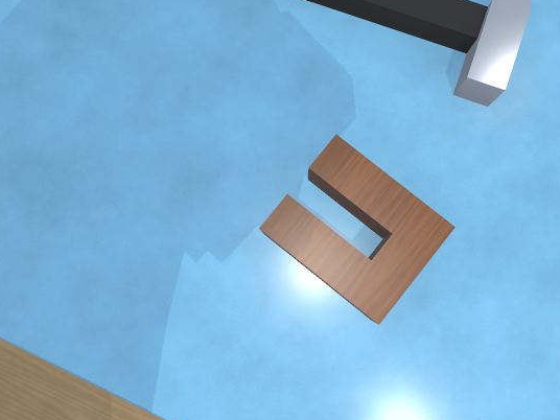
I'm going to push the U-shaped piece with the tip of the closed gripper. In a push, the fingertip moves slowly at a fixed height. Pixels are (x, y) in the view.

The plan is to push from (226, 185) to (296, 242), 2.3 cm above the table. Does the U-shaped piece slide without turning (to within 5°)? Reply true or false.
false
